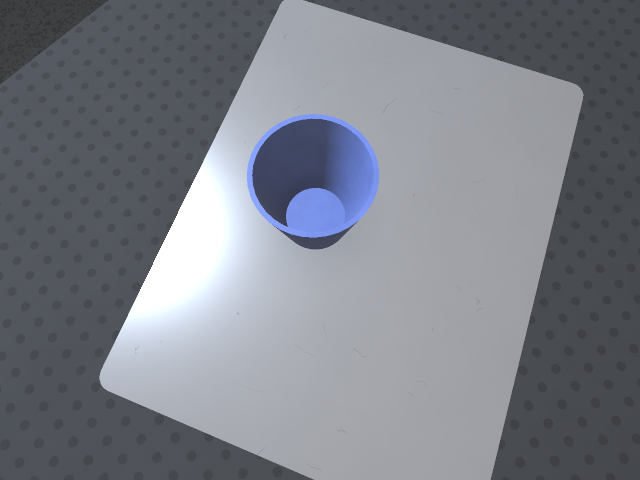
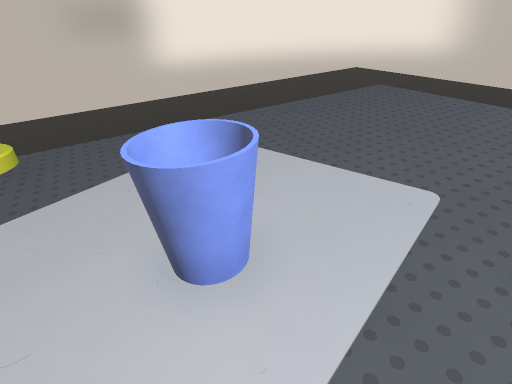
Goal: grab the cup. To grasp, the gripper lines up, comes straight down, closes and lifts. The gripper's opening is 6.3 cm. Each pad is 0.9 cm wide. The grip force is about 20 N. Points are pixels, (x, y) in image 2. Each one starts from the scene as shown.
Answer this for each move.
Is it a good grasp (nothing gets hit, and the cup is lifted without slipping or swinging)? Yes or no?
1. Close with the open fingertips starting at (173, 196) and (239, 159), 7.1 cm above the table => No
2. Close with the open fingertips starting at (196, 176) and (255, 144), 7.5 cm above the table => Yes
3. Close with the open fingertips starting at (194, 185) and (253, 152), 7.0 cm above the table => Yes
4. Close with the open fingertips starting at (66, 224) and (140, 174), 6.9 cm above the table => No
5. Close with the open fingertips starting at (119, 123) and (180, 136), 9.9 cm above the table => No
